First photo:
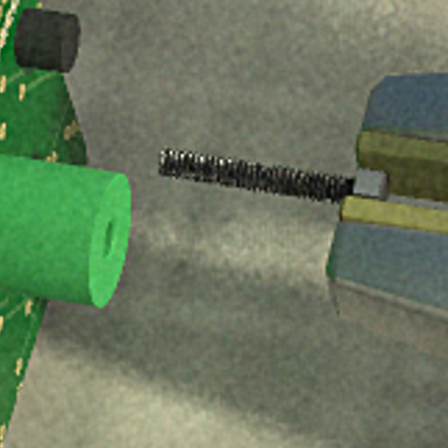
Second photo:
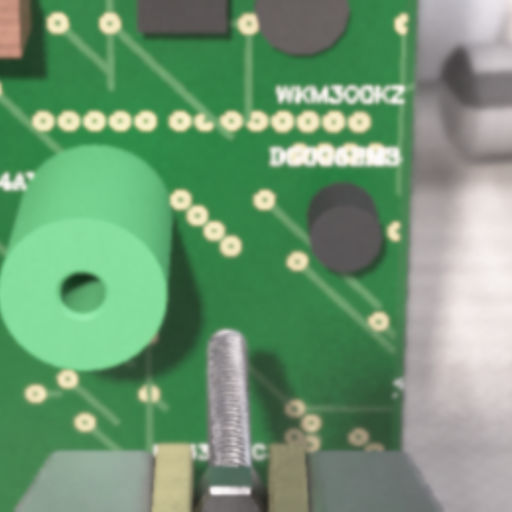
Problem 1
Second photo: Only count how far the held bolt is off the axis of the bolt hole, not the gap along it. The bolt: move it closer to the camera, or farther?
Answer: Closer
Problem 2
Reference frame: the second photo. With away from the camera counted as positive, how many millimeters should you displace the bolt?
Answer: -2.4 mm
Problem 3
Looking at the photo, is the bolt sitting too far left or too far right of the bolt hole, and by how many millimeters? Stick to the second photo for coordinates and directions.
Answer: Too far right, 11.2 mm
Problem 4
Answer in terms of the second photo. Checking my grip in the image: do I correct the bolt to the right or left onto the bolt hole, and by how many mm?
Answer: Left, 11.2 mm
